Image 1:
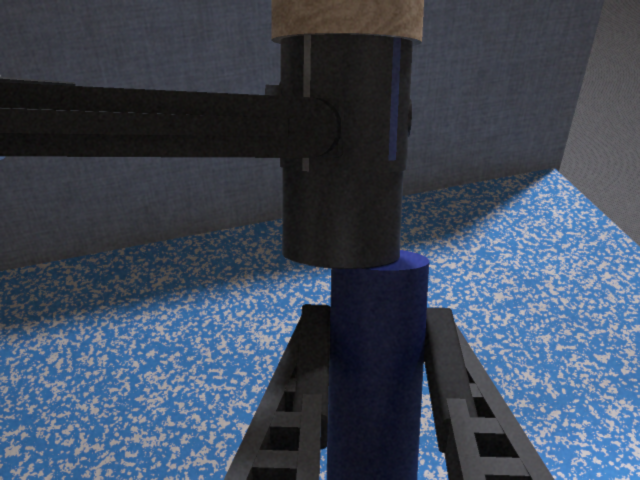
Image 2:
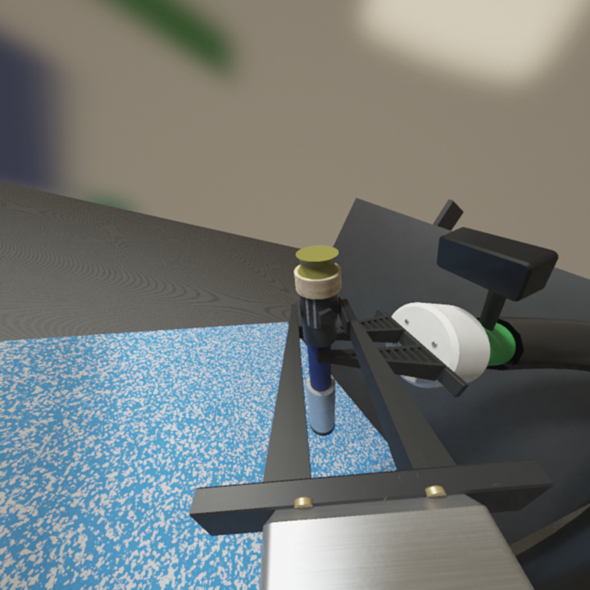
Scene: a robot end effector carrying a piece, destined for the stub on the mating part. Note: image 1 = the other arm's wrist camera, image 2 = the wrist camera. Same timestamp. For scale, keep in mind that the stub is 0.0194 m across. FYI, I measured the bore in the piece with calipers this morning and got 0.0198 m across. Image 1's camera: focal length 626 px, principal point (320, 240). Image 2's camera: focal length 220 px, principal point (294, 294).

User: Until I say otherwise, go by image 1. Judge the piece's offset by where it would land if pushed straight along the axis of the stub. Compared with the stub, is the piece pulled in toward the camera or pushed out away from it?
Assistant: Pushed out
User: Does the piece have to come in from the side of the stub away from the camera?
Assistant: Yes
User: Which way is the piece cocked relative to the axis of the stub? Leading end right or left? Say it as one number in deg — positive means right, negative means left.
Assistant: 0
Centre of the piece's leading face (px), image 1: (340, 254)
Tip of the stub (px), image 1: (380, 258)
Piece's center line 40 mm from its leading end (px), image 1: (346, 48)
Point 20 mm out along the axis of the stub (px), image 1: (384, 157)
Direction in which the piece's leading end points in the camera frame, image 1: [-0.02, 0.98, 0.20]
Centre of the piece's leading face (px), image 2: (320, 335)
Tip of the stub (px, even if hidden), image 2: (318, 328)
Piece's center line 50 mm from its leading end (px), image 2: (317, 274)
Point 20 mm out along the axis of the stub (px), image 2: (317, 307)
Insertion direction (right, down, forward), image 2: [0.09, 0.85, 0.53]
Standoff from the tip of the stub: 0.2 mm
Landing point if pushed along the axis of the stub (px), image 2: (320, 336)
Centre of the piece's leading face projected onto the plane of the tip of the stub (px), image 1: (340, 255)
